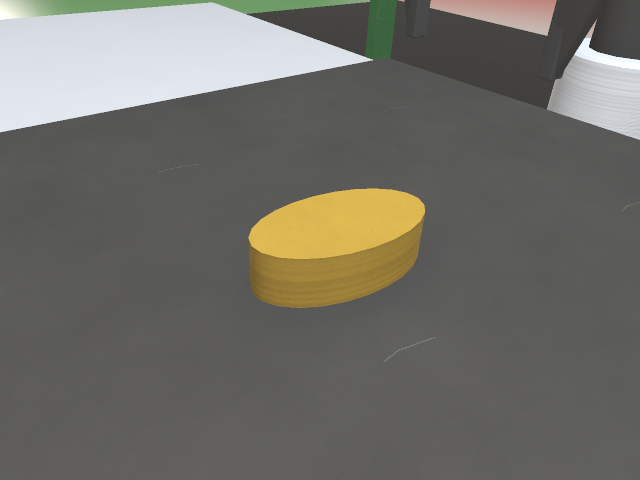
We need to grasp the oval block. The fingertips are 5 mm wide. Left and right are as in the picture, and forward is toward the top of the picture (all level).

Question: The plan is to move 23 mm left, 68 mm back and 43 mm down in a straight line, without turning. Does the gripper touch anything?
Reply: No
